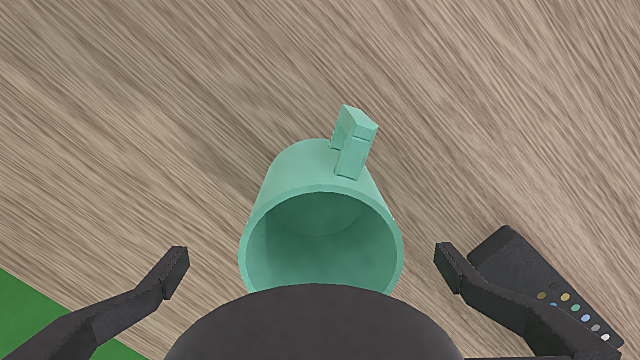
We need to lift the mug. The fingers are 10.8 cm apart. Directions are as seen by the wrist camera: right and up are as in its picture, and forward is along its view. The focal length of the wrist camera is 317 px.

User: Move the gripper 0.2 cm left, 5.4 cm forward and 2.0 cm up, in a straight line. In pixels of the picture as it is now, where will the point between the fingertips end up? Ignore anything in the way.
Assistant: (312, 201)

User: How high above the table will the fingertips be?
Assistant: 4.2 cm

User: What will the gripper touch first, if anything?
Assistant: Nothing

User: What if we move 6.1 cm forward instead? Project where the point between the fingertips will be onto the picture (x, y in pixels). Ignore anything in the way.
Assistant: (314, 231)

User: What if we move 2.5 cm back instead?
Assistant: (311, 270)

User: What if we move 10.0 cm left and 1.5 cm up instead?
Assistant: (85, 220)

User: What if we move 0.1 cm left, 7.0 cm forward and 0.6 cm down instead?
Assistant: (314, 238)
